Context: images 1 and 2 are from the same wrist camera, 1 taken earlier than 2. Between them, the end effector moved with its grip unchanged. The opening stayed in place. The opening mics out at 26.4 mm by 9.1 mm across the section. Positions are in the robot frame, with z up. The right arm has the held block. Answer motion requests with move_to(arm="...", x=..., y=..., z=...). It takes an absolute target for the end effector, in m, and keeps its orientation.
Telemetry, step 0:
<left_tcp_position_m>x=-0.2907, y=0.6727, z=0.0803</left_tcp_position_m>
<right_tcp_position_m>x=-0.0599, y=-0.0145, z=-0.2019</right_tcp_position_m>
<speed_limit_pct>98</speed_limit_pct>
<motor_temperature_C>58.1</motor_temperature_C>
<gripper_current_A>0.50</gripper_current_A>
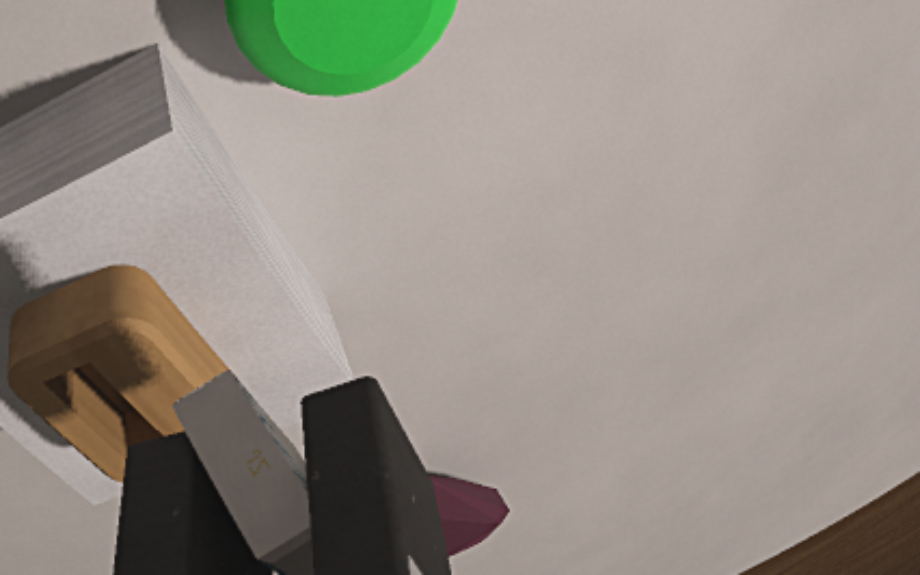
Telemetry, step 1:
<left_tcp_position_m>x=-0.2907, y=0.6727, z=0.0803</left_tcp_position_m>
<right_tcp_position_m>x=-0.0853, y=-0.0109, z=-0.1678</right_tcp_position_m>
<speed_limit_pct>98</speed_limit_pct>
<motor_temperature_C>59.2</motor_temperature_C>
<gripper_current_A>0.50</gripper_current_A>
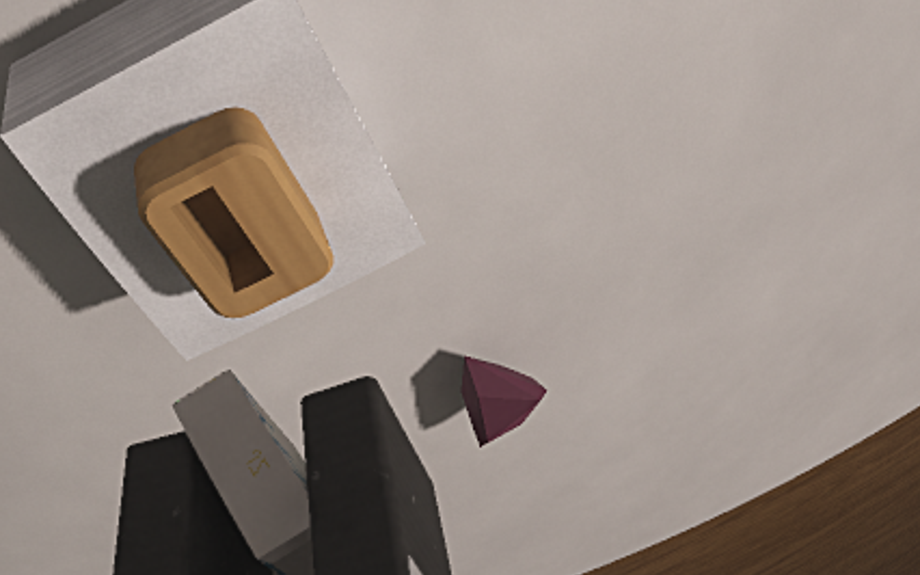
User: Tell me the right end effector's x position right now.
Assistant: -0.0853 m
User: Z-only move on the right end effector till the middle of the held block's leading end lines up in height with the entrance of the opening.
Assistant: move_to(arm="right", x=-0.0853, y=-0.0109, z=-0.2259)
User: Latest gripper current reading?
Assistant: 0.50 A
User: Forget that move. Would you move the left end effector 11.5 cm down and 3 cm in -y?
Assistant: move_to(arm="left", x=-0.2907, y=0.6427, z=-0.0347)
